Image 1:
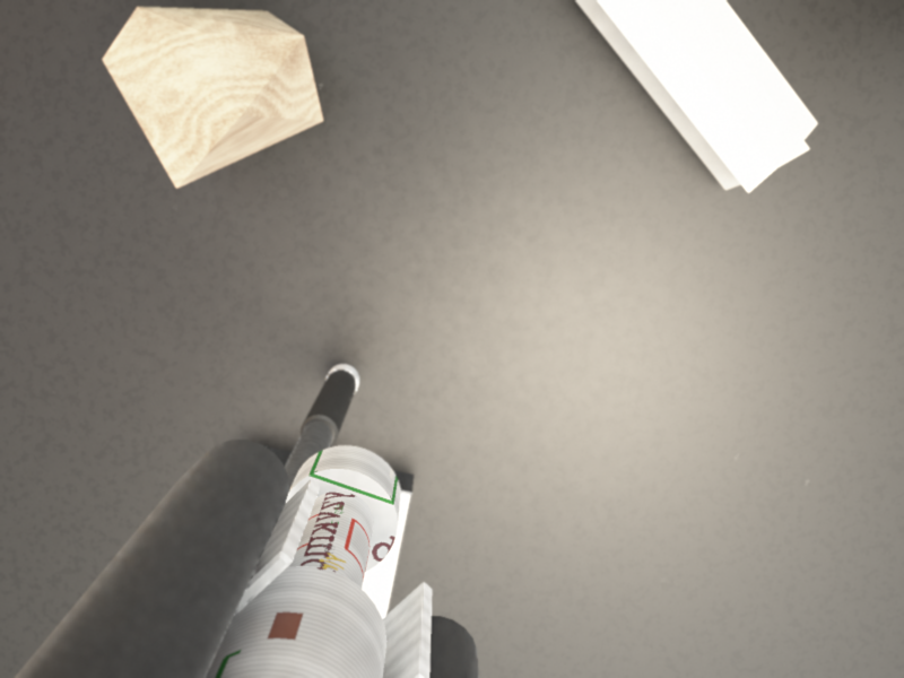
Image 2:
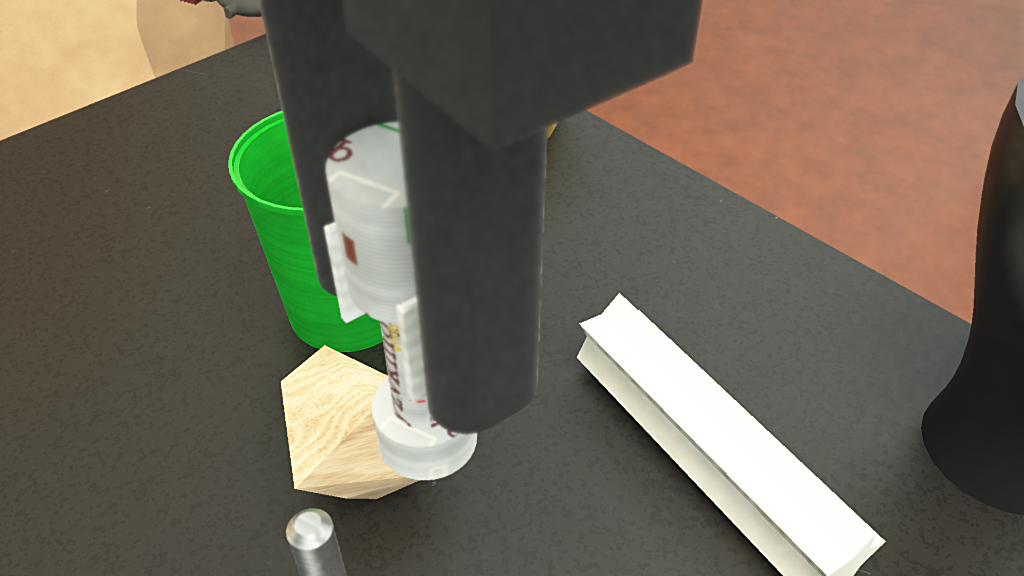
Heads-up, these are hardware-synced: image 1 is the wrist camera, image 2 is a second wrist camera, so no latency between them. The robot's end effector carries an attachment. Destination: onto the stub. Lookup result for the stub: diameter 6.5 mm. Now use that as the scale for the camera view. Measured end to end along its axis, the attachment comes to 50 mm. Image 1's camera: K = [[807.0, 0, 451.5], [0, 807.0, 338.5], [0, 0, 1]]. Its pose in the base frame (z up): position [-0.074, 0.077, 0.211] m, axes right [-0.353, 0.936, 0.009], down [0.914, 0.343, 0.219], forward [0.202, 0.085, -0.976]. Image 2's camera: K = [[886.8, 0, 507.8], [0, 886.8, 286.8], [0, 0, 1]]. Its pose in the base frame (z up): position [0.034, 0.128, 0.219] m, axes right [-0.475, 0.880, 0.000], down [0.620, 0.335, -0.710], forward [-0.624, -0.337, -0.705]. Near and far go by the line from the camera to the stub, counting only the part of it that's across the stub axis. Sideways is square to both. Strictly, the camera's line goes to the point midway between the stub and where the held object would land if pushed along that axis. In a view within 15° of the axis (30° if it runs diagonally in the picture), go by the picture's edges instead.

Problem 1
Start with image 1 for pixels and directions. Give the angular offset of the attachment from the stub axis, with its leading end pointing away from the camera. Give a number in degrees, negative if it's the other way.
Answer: 0.0
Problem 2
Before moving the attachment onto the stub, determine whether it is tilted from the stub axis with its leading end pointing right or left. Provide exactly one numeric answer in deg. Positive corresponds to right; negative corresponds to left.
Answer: 0.0
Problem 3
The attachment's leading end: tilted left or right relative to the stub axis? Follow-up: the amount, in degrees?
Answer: 0.0°
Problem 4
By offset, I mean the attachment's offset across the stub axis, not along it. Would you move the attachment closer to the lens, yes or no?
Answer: No
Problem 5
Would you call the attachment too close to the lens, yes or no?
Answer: Yes
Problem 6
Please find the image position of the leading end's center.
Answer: (346, 496)
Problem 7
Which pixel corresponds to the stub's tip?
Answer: (250, 583)
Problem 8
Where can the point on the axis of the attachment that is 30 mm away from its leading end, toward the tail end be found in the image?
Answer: (310, 622)
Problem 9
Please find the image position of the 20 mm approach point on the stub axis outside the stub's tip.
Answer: (209, 671)
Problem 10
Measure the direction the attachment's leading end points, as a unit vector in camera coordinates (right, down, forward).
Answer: [-0.01, -0.22, 0.98]
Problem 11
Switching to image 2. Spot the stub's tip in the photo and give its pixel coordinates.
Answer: (307, 523)
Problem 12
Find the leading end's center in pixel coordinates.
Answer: (427, 438)
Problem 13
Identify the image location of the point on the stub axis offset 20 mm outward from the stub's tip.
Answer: (282, 439)
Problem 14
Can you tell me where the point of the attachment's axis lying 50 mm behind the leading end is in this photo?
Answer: (398, 165)
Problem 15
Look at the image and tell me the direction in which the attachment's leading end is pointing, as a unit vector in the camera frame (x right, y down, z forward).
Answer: [0.00, 0.71, 0.70]
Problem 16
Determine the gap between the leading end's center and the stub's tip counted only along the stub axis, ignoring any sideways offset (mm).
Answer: 3 mm
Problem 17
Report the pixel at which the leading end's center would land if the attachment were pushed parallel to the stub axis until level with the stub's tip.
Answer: (428, 450)
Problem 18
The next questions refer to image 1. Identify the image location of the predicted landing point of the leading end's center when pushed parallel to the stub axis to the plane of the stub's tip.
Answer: (349, 487)
